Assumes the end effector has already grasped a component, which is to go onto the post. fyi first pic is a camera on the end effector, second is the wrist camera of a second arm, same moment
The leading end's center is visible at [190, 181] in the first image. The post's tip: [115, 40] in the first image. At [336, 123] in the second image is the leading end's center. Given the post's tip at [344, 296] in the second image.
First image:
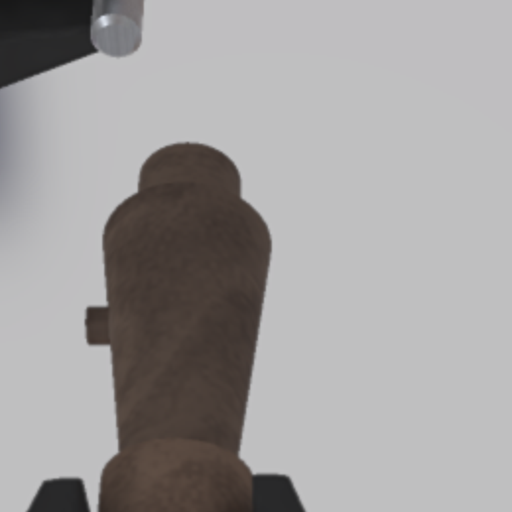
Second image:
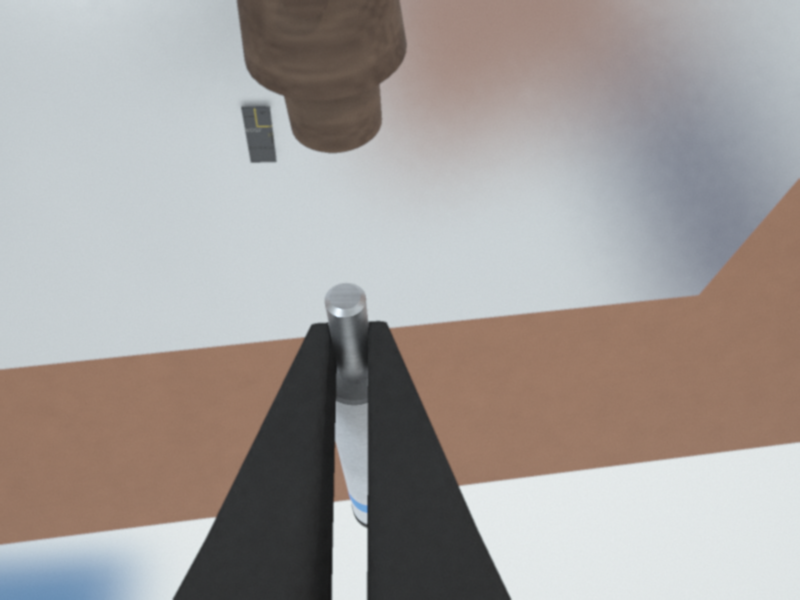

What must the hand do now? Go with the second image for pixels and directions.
Move the component 1.8 mm left and 8.7 mm to the near side. Then push it straight on.

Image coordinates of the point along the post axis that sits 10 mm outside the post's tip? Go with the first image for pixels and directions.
[110, 97]

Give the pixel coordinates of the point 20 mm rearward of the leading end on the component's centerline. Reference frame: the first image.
[184, 324]

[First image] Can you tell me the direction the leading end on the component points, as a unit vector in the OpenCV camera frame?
[-0.02, -0.80, 0.60]

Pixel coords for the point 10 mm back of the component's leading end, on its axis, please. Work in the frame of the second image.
[325, 45]

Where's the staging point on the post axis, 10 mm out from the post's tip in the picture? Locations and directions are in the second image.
[338, 251]

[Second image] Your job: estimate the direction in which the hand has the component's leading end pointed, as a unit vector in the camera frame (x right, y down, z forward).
[0.03, 0.56, 0.83]

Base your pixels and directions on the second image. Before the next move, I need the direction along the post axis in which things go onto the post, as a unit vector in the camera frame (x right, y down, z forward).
[0.01, 0.56, 0.83]

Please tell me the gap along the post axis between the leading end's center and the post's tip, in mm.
22.6

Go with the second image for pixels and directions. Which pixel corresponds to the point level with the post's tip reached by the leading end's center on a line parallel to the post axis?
[351, 247]

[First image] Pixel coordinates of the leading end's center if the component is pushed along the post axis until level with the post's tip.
[193, 45]
